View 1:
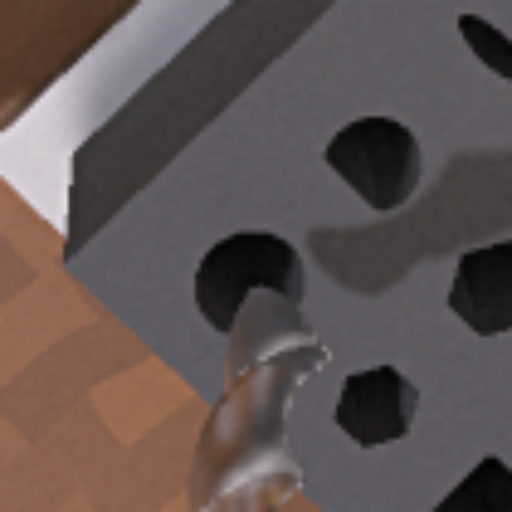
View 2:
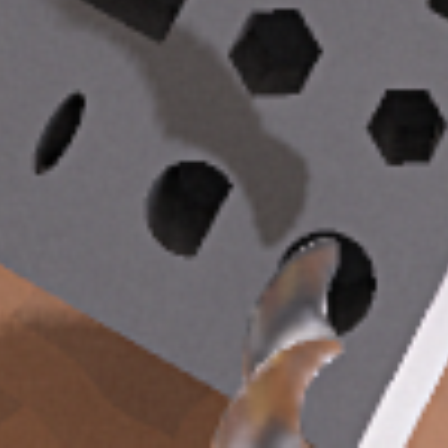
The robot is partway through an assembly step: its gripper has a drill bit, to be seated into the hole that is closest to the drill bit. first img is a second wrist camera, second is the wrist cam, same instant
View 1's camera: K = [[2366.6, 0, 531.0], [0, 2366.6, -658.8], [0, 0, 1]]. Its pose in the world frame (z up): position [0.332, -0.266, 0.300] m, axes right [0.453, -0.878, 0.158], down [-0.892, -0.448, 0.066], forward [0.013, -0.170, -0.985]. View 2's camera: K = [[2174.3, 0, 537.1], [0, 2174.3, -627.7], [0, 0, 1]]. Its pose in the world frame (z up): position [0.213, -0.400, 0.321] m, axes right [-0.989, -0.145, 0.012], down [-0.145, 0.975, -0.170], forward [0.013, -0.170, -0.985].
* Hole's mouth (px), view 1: (250, 284)
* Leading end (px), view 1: (284, 326)
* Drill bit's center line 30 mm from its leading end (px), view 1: (251, 455)
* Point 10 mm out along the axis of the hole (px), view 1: (254, 326)
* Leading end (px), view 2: (310, 277)
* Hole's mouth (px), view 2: (324, 284)
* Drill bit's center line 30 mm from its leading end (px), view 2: (280, 396)
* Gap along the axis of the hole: 0.0103 m
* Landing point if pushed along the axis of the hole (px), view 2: (317, 257)
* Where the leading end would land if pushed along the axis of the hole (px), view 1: (279, 283)
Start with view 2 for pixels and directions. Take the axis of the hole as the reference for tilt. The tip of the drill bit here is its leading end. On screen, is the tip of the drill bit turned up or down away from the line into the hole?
up
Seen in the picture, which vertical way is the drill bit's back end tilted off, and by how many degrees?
Down, 9.8°
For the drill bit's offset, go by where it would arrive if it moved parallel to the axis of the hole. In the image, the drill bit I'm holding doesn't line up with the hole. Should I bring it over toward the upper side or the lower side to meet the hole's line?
lower
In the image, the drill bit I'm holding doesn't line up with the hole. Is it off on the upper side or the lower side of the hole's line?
upper
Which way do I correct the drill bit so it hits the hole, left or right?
right
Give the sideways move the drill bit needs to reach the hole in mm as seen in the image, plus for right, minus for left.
+0.9 mm
